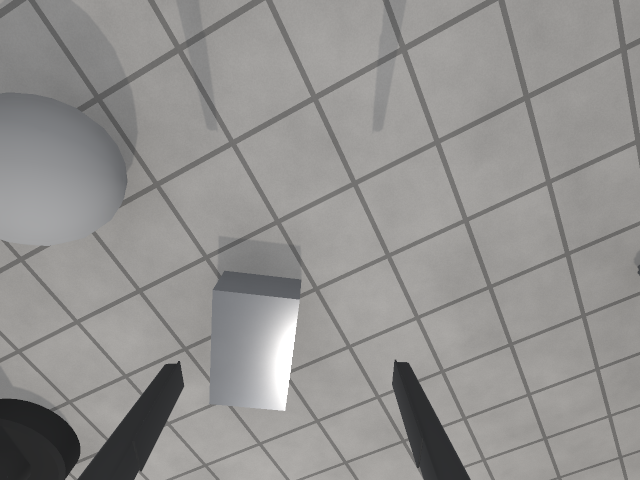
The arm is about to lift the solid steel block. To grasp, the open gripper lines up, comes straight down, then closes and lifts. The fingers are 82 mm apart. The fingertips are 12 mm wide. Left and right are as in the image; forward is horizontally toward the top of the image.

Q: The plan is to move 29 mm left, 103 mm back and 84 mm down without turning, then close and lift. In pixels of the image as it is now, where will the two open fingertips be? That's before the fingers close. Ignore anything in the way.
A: (206, 403) and (317, 402)

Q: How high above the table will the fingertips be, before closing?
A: 12 mm

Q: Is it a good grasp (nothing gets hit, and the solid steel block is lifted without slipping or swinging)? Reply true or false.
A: false
